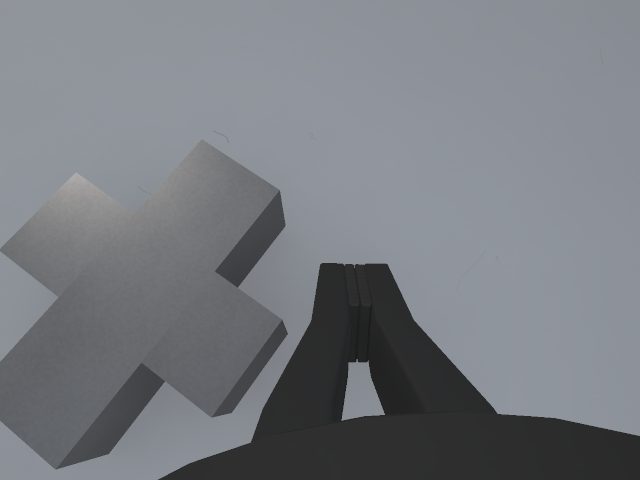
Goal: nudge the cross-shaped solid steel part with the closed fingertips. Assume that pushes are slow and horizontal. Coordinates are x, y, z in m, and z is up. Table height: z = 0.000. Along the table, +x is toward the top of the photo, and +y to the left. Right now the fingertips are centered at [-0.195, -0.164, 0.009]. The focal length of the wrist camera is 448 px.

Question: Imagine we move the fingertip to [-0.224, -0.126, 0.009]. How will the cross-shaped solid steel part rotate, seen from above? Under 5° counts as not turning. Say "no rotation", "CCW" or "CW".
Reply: CW
